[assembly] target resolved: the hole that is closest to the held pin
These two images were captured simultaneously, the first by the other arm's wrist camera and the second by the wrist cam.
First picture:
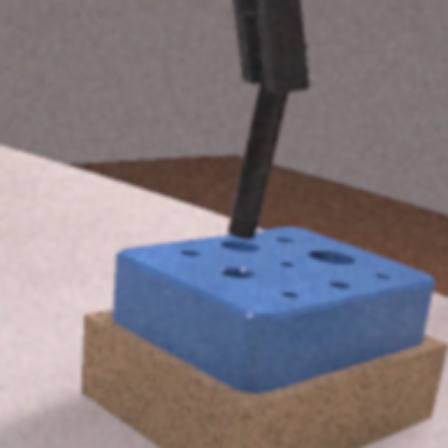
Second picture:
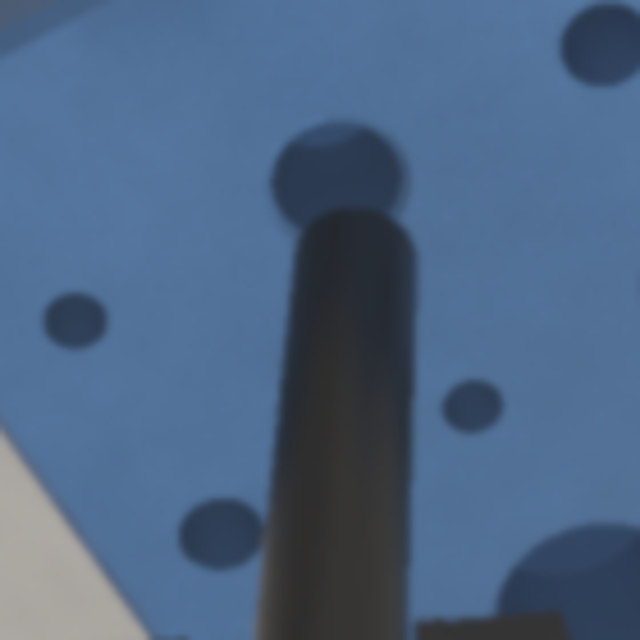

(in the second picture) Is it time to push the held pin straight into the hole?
No. Tilt the held pin's back end 8° right and 3° to the near side, pivoting on its tip. Then guide it straight in.

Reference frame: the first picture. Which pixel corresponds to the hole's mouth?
(237, 272)

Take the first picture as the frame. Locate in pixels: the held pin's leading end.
(241, 234)

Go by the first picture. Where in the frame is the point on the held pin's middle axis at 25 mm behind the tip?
(255, 170)

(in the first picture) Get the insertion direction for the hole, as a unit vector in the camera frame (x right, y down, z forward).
[-0.08, 0.90, 0.42]

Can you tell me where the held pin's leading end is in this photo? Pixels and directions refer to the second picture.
(355, 260)

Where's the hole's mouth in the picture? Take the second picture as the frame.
(337, 184)

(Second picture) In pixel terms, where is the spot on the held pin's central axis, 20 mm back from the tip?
(346, 397)

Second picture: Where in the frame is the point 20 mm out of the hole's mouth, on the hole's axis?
(357, 291)

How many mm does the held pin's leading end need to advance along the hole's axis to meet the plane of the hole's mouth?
14.8 mm

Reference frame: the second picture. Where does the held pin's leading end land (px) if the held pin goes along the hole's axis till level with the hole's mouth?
(340, 183)

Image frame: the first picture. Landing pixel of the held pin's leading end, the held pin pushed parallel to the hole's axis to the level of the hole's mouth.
(236, 272)
